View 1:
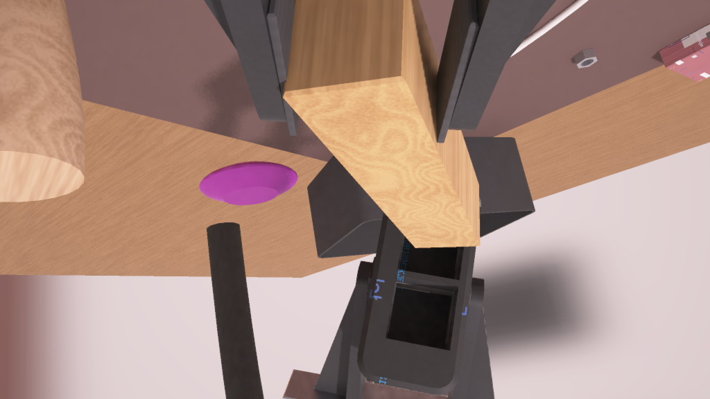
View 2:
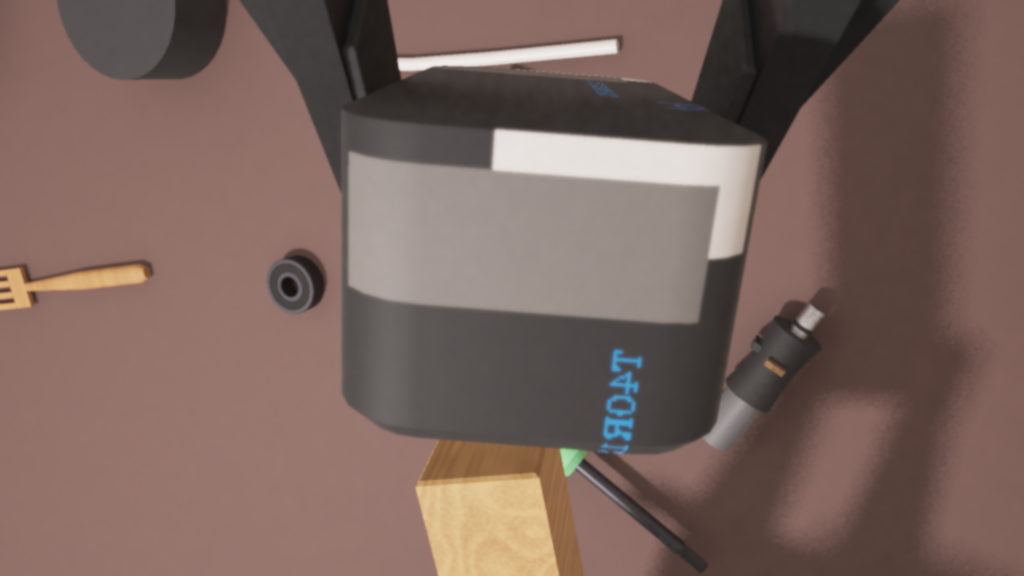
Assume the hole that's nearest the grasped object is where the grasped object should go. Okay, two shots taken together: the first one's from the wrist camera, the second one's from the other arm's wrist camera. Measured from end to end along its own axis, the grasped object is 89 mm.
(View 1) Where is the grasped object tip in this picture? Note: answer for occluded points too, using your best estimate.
(447, 216)

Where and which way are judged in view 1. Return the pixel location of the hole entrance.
(432, 244)

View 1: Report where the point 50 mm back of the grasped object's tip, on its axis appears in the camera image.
(407, 144)

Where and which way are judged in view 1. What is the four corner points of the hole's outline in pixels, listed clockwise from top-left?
(407, 210), (467, 220), (459, 280), (397, 269)

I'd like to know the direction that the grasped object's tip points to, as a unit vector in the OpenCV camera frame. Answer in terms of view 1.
[0.32, 0.33, 0.89]

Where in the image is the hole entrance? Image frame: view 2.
(515, 274)

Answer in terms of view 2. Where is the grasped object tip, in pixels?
(487, 445)

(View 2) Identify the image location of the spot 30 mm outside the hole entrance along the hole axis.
(500, 460)

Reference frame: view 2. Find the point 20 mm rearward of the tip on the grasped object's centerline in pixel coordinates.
(511, 552)

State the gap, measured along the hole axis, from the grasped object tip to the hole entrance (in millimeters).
28.7 mm

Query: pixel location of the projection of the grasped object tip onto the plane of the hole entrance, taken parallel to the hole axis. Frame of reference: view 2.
(500, 269)

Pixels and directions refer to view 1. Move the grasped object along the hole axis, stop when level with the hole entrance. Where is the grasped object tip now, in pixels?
(439, 240)

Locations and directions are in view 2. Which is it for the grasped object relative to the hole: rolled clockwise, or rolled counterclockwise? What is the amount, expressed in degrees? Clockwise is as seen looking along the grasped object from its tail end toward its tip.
Counterclockwise, 8°

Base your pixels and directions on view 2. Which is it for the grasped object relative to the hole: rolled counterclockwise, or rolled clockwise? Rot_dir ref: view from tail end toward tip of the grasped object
Counterclockwise

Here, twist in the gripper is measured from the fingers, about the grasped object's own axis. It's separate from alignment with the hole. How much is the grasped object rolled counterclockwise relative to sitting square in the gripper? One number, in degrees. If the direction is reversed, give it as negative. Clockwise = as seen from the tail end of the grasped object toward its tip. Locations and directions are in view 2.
0

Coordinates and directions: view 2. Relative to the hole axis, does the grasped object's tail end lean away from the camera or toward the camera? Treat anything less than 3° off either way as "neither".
neither

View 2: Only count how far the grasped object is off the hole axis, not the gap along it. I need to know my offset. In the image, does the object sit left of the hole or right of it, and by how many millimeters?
Left of it, 2.2 mm

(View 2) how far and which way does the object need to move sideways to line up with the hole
2.2 mm right

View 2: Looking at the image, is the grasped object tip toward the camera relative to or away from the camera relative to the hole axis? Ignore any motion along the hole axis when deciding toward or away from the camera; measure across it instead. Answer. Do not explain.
Away

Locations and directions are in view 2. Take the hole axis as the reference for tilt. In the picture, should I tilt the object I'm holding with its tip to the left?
No
